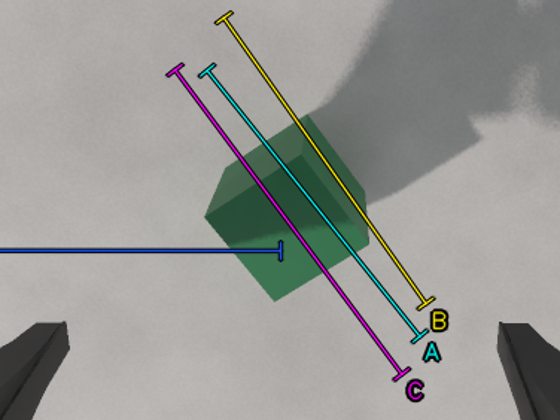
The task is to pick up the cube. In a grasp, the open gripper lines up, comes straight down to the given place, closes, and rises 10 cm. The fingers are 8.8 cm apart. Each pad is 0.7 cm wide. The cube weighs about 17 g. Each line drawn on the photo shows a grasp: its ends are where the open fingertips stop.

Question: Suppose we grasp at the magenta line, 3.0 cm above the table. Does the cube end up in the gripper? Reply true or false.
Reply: false
